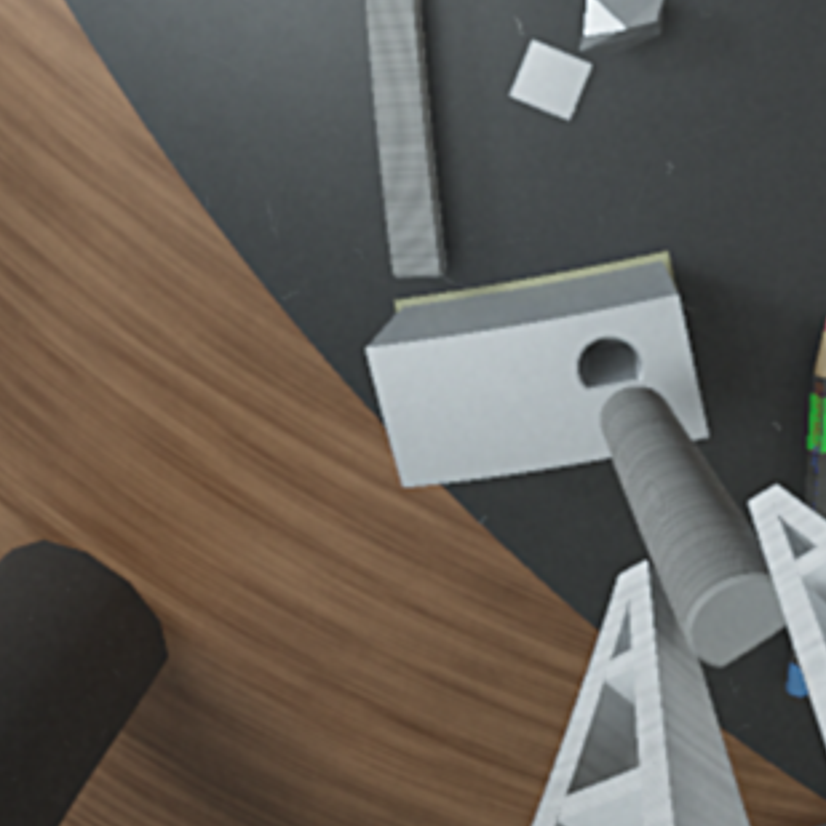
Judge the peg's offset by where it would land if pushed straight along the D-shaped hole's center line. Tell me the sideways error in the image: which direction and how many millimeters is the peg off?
Right, 4 mm
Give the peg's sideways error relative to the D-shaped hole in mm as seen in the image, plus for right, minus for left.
+4 mm
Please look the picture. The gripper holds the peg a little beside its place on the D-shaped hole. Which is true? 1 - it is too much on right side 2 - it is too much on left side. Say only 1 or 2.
1
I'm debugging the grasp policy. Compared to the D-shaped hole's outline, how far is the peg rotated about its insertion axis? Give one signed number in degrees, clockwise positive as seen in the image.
-22°
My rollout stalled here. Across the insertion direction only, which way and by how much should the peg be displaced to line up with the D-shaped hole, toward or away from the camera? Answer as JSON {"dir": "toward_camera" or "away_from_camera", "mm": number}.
{"dir": "toward_camera", "mm": 3}
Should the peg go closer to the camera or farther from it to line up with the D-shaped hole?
Closer
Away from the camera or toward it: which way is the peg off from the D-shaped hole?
away
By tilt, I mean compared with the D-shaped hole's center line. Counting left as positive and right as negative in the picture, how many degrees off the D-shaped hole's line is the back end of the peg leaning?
-6°
